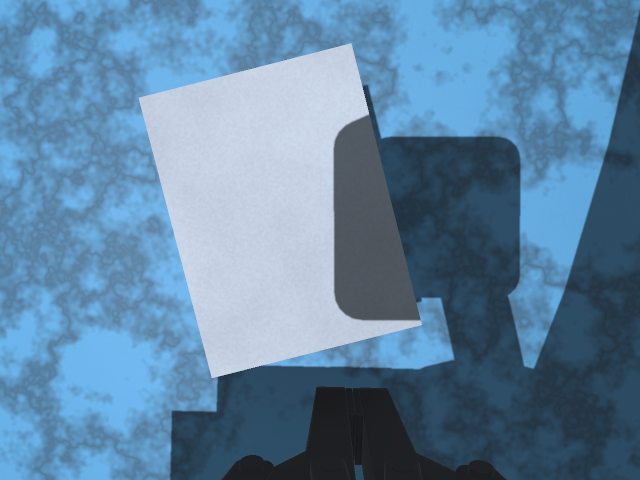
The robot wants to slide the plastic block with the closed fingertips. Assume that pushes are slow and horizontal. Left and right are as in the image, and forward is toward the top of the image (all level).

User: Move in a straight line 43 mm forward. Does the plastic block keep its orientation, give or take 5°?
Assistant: No.
